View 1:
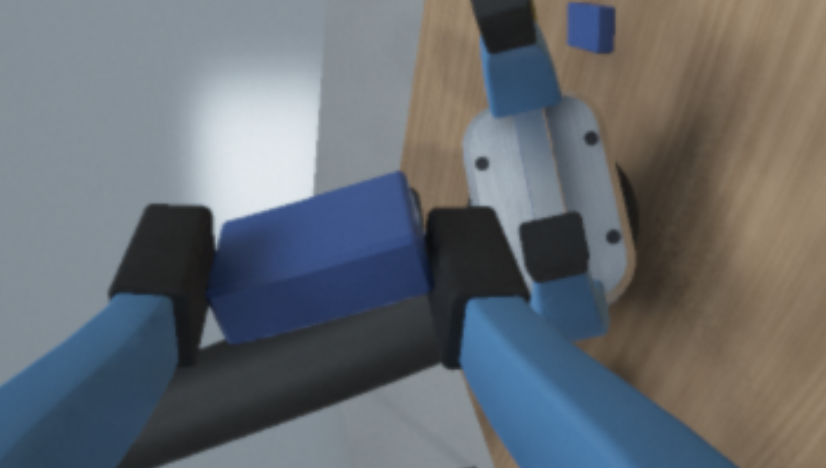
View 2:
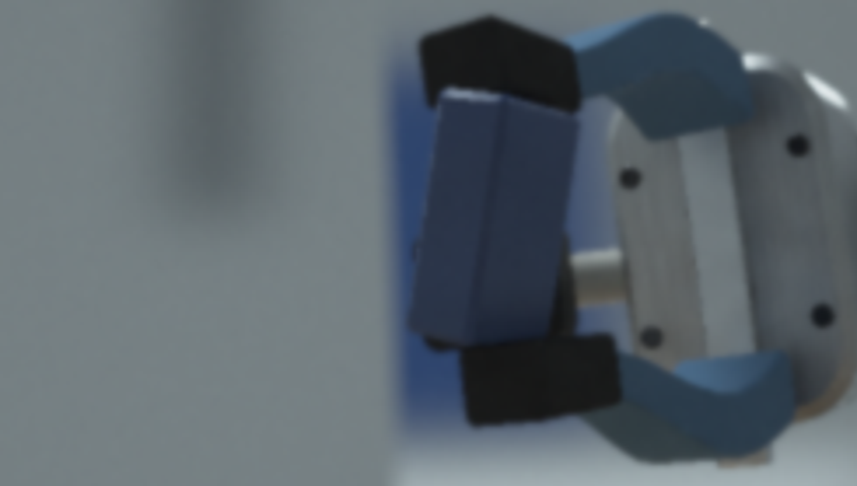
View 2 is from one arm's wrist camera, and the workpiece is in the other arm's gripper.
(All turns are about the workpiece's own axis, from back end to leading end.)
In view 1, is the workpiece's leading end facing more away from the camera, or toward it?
away
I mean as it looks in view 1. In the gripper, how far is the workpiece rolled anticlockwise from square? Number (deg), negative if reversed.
19
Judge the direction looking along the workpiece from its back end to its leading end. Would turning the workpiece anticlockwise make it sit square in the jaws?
no
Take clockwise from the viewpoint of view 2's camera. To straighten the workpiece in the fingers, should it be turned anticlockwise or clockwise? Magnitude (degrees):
anticlockwise, 19°
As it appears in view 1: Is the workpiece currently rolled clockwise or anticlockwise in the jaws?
anticlockwise
